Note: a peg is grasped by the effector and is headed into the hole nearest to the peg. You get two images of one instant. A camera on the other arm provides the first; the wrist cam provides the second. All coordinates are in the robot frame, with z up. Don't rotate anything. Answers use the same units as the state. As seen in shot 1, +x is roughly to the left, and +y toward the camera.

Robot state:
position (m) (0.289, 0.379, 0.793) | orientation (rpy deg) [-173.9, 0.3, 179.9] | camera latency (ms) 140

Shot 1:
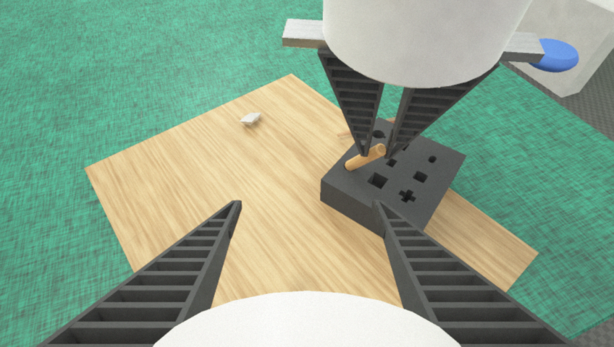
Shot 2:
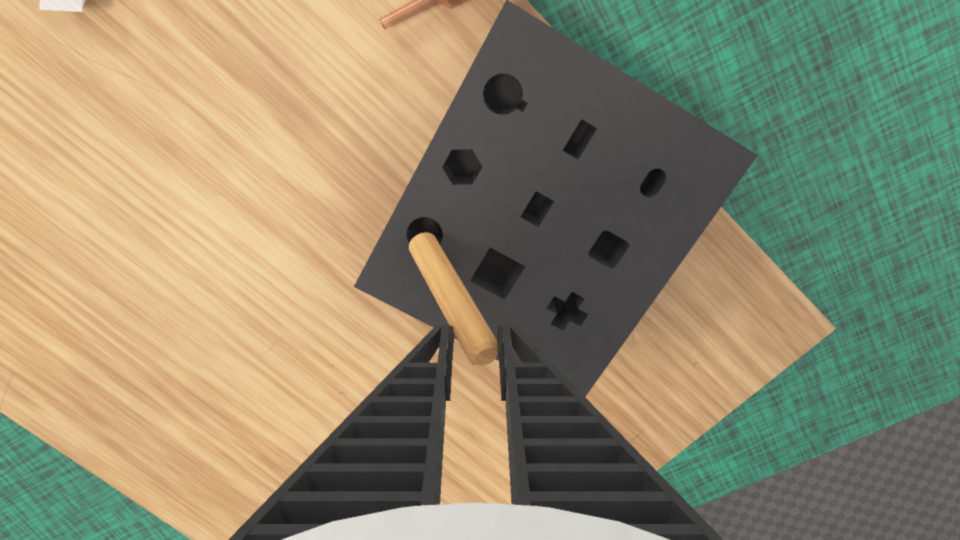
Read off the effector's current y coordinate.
0.379
